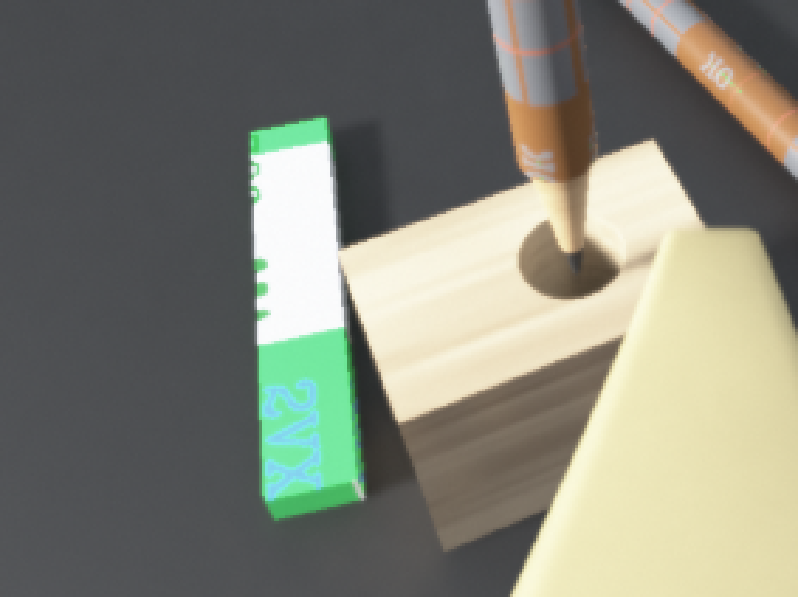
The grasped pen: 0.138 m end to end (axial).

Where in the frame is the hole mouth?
(571, 254)
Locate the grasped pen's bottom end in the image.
(576, 271)
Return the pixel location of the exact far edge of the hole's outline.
(565, 213)
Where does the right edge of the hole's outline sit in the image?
(625, 246)
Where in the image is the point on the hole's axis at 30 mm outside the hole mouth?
(549, 112)
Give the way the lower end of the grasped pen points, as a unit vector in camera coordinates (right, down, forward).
[0.03, 0.71, 0.71]
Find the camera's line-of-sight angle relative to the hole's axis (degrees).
38 deg
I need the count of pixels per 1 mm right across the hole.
7.0
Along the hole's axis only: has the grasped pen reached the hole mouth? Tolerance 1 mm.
No
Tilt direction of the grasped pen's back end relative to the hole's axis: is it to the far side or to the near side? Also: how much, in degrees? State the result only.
Far side, 2 deg
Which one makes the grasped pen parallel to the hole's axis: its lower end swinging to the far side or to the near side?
Far side
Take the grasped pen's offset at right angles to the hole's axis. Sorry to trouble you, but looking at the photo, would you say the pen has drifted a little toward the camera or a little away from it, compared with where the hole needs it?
toward
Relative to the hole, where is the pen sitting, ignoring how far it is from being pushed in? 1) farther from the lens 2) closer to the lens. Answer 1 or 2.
2
